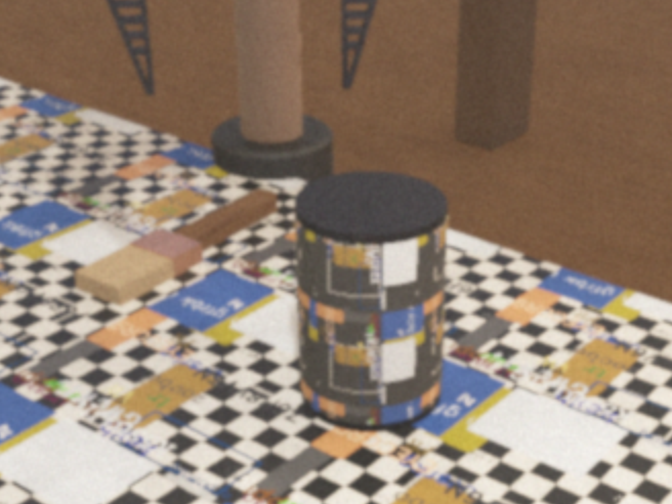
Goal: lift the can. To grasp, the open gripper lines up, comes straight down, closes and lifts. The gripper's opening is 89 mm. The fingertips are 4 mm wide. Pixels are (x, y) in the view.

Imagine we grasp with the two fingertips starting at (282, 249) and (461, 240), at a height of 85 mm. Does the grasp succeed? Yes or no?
Yes
